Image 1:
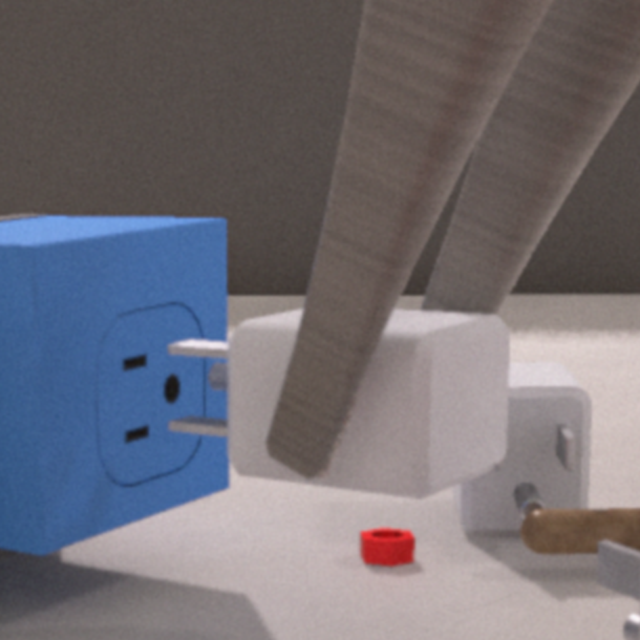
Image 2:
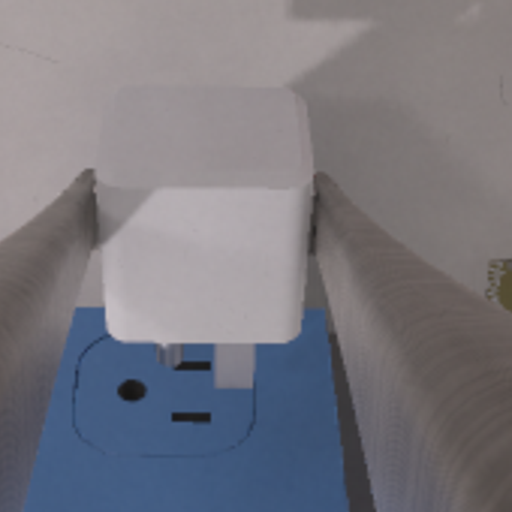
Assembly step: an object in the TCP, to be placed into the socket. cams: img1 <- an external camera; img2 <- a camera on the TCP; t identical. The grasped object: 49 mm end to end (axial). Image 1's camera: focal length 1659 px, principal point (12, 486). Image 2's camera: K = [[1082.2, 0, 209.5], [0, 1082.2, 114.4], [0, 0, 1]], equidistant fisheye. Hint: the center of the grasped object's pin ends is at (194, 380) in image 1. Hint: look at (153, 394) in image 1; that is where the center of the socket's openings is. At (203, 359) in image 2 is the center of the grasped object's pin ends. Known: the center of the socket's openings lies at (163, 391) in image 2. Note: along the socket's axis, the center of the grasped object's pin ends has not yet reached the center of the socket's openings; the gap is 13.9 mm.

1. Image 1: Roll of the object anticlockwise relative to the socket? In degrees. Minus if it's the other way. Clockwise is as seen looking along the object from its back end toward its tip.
-1
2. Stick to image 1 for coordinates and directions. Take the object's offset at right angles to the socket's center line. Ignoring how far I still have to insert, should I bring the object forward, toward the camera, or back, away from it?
I should bring it back.
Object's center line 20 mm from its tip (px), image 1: (299, 390)
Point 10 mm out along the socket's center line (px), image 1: (200, 398)
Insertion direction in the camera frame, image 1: [-0.76, -0.11, 0.64]
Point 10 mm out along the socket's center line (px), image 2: (163, 354)
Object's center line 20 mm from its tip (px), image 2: (204, 274)
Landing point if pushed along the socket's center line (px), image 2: (203, 409)
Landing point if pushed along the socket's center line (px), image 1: (128, 375)
